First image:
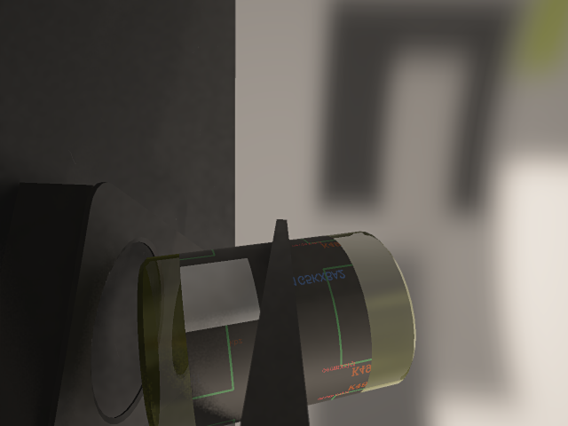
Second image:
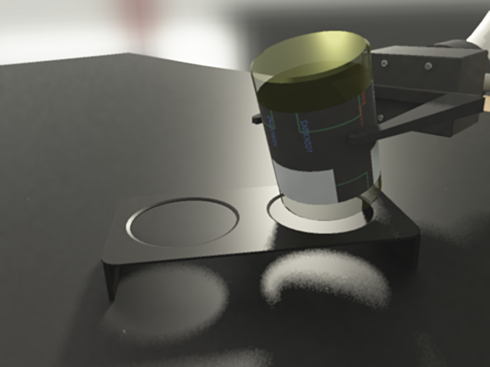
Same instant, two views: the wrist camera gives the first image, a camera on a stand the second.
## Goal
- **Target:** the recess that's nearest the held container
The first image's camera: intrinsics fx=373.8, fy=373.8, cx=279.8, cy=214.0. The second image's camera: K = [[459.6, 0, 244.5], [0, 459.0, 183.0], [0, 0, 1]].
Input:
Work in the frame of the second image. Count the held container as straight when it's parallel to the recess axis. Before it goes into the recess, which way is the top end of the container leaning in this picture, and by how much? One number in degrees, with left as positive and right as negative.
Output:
9°

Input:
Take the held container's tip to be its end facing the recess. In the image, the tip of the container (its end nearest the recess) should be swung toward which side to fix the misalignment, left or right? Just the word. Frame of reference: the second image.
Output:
left

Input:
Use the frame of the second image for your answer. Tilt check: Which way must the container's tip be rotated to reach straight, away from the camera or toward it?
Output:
The tip must be rotated 15° toward the camera.

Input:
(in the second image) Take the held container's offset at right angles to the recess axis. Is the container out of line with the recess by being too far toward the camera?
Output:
No

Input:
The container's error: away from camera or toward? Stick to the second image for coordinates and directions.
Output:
Away from the camera.

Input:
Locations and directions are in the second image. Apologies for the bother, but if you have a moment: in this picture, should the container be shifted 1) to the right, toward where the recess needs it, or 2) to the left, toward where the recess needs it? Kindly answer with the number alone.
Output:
2

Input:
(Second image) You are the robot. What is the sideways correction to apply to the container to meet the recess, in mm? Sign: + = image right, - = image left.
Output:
-6 mm

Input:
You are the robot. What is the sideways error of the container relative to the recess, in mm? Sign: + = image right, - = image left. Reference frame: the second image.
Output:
+6 mm
